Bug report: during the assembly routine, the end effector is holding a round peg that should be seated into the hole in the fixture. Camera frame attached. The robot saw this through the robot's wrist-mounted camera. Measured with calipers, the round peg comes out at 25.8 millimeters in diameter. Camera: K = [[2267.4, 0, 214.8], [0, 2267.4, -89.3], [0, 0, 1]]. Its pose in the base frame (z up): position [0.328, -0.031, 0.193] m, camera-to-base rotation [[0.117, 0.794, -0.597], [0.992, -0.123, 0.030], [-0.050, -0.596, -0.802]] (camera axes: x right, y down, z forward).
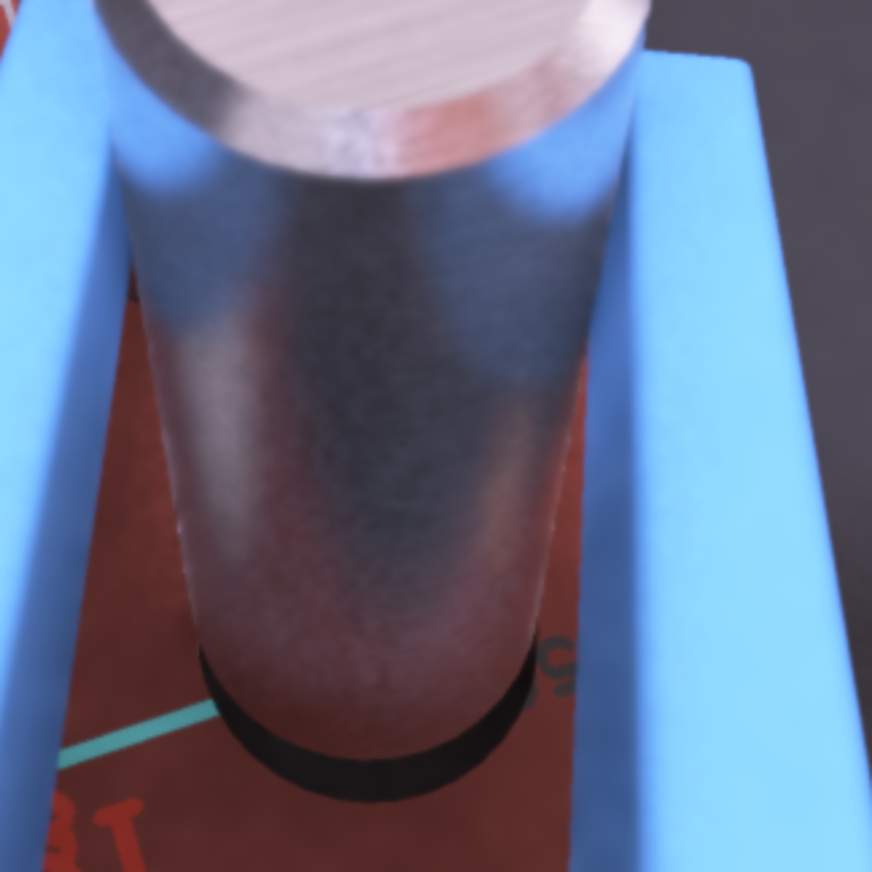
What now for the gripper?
It's lined up and straight, so push it straight in.
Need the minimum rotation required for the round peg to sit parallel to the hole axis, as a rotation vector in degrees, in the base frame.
[0, 0, 0]
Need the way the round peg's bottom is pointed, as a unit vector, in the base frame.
[0.00, 0.00, -1.00]
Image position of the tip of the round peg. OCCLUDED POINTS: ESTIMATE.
(363, 590)
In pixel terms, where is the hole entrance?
(367, 626)
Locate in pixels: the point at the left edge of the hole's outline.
(197, 620)
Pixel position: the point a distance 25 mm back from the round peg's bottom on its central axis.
(364, 454)
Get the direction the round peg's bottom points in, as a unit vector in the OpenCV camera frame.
[0.05, 0.60, 0.80]
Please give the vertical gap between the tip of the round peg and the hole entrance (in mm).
7.5
